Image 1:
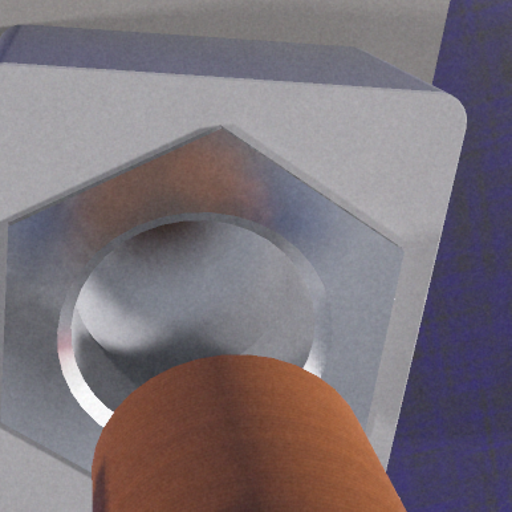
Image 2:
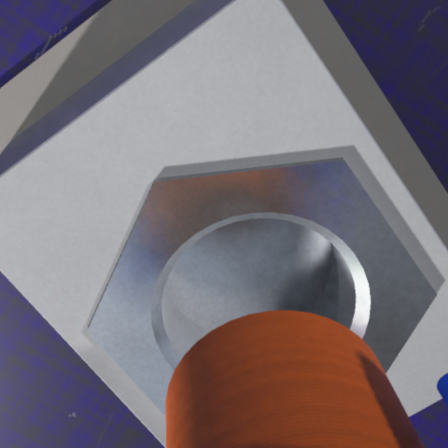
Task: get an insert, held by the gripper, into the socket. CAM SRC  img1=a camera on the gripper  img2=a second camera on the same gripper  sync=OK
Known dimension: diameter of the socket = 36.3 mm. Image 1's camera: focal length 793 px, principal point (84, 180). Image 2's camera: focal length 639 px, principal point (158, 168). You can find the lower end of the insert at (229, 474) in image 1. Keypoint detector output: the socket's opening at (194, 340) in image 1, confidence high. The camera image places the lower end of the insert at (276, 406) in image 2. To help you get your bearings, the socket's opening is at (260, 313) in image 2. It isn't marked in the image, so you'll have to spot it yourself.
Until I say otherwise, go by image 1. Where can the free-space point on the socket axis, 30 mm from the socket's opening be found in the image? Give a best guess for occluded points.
(230, 479)
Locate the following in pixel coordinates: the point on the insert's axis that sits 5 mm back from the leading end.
(236, 505)
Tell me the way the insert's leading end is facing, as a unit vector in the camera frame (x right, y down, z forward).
[0.00, -0.33, 0.94]
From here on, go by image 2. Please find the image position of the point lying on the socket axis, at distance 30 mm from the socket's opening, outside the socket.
(292, 430)
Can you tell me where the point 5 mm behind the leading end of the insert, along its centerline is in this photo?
(282, 431)
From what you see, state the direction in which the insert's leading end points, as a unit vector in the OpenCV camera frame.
[0.00, -0.33, 0.94]
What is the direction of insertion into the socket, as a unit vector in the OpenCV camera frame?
[0.00, -0.33, 0.94]
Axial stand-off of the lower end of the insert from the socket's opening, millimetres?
26.6 mm
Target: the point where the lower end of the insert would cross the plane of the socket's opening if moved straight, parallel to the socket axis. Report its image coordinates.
(251, 307)
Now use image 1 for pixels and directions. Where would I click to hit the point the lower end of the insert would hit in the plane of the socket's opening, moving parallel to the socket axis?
(197, 352)
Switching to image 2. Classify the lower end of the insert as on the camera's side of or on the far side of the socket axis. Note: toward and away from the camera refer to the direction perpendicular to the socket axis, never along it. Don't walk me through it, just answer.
camera's side
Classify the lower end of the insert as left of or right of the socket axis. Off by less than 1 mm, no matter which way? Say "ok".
left
